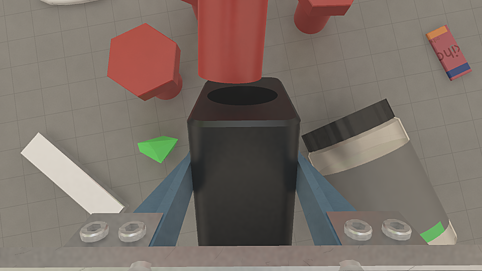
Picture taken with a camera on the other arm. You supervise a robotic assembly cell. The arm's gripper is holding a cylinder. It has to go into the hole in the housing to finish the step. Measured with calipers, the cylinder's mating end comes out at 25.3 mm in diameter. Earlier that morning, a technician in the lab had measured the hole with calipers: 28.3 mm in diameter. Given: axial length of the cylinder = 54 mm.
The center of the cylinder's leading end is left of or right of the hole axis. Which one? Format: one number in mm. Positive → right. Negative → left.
-4.8
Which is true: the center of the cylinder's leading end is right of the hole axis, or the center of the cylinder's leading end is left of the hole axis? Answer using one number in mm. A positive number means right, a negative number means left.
-4.8
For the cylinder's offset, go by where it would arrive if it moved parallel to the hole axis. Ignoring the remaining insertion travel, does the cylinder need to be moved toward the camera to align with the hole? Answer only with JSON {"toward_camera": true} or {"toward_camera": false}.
{"toward_camera": true}
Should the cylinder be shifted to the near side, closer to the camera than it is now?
Yes
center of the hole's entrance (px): (242, 94)
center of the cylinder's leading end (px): (230, 74)
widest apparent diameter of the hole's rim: 70 px
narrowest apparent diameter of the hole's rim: 19 px
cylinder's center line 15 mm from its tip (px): (231, 35)
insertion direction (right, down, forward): [0.01, 0.92, 0.40]
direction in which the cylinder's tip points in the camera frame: [-0.06, 0.90, 0.42]
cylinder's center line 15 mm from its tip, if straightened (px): (228, 35)
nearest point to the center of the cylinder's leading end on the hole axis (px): (242, 76)
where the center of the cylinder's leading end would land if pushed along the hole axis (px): (230, 93)
